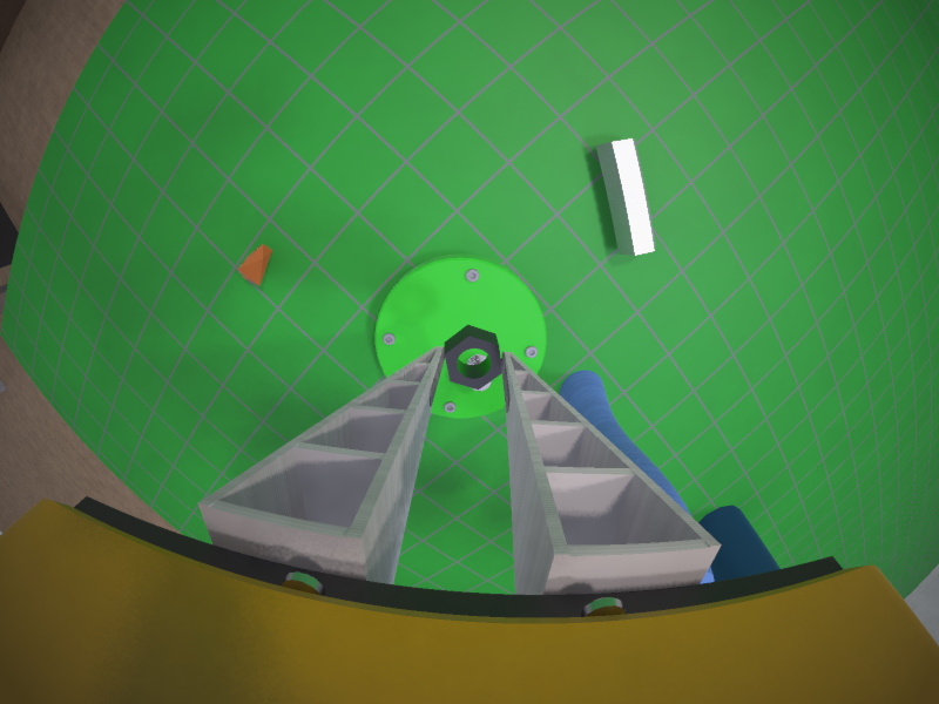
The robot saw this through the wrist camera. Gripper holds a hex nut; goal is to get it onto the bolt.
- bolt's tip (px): (479, 380)
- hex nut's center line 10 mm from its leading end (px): (474, 363)
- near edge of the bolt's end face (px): (479, 369)
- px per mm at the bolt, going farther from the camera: 1.9
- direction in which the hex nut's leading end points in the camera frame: [-0.06, -0.46, 0.89]
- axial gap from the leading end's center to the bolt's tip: 31.7 mm
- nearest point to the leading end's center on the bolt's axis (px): (482, 415)
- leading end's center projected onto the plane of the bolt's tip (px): (471, 324)

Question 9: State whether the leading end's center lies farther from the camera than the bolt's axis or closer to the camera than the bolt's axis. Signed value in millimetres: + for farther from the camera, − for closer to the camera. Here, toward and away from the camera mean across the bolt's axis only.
-28.3

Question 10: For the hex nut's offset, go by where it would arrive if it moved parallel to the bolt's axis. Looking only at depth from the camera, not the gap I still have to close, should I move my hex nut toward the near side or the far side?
Toward the far side.

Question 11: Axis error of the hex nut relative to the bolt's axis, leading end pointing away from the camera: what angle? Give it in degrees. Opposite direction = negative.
-5.2

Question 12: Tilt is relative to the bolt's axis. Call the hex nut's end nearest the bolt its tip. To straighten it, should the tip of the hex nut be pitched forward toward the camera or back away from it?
The tip should be pitched back away from the camera.
